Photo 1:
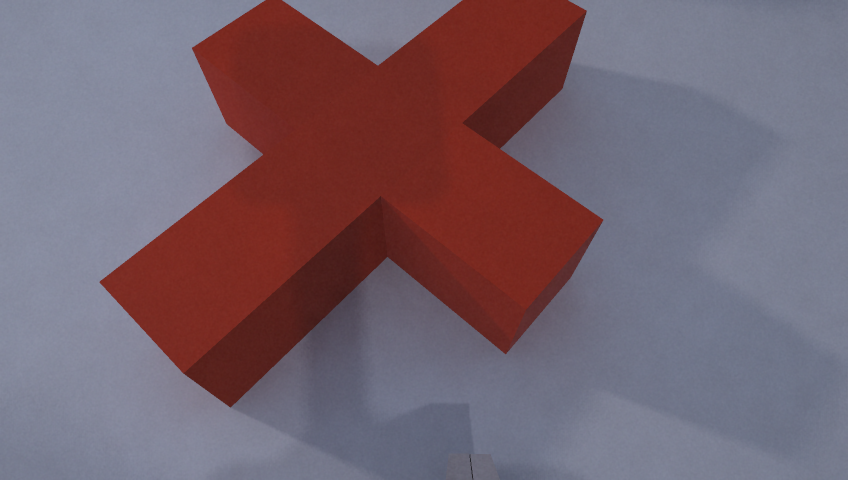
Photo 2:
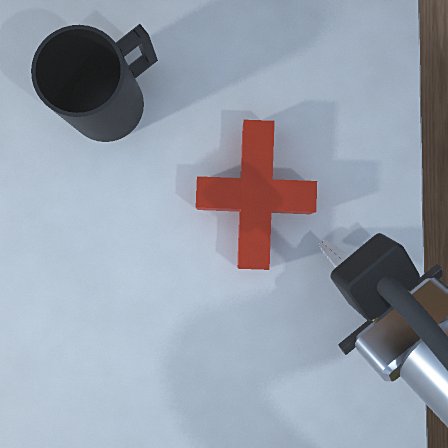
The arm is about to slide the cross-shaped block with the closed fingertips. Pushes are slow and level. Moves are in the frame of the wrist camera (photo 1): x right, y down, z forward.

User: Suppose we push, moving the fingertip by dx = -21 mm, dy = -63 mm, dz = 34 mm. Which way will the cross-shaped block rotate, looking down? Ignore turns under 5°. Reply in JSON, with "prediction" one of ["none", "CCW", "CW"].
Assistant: {"prediction": "none"}

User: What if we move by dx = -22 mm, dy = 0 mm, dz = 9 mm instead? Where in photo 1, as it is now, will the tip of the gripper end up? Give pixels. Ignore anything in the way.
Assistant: (367, 450)

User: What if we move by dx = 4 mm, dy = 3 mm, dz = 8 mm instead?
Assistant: (481, 467)

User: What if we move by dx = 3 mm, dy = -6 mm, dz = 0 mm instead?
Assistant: (481, 437)

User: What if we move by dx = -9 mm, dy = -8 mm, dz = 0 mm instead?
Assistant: (424, 426)
